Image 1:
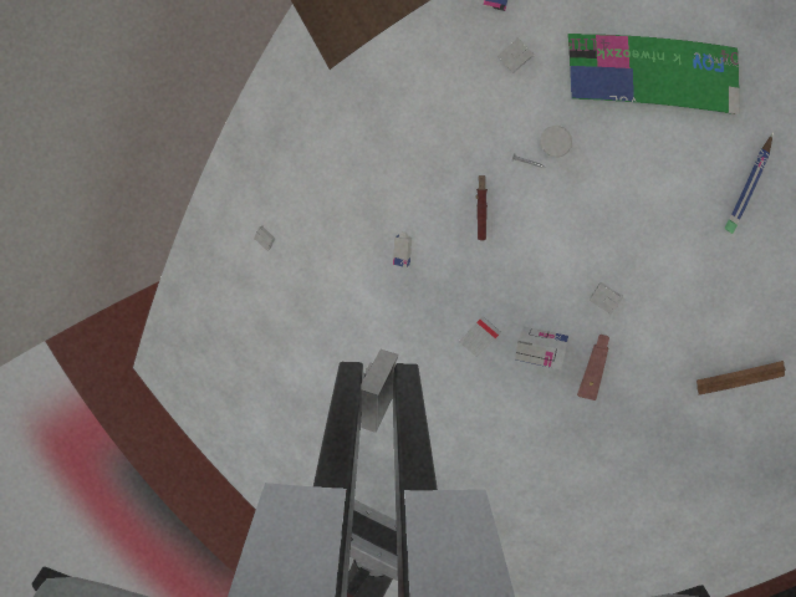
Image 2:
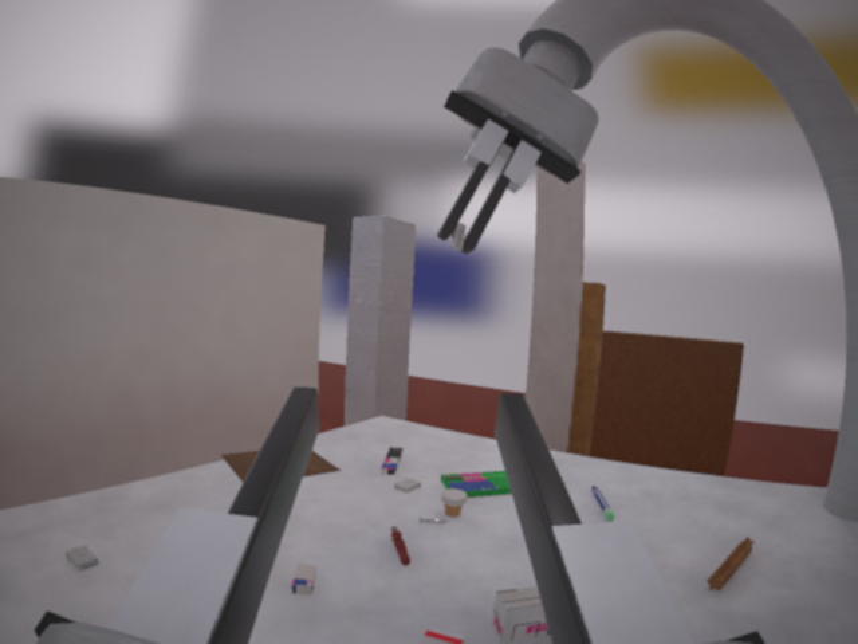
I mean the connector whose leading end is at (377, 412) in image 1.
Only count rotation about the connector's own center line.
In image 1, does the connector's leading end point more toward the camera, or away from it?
Away

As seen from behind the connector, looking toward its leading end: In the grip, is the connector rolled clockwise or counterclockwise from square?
Clockwise

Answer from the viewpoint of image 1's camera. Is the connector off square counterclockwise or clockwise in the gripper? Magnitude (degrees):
Clockwise, 20 deg
